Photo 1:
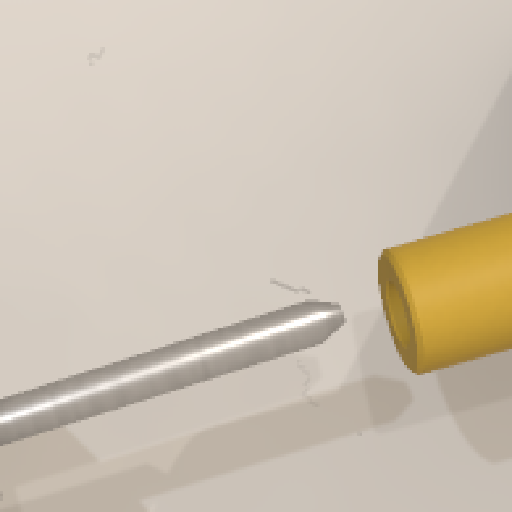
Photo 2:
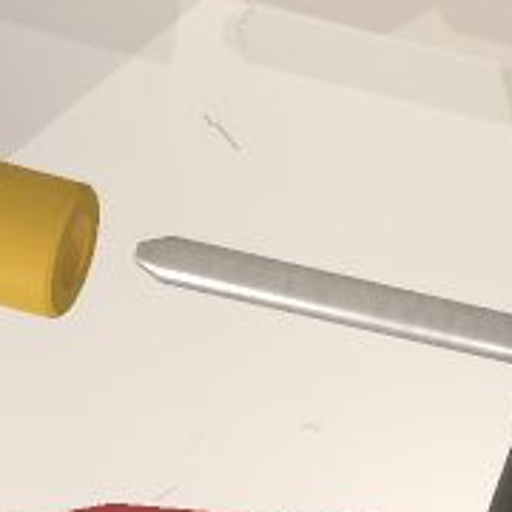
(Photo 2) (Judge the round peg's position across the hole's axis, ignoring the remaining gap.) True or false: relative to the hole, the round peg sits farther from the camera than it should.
True
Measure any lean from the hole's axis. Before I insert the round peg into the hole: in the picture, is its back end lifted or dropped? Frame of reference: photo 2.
Lifted
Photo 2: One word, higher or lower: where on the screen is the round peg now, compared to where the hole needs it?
higher
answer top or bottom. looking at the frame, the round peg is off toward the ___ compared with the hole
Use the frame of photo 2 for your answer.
top
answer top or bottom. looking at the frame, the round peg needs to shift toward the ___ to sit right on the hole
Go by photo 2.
bottom
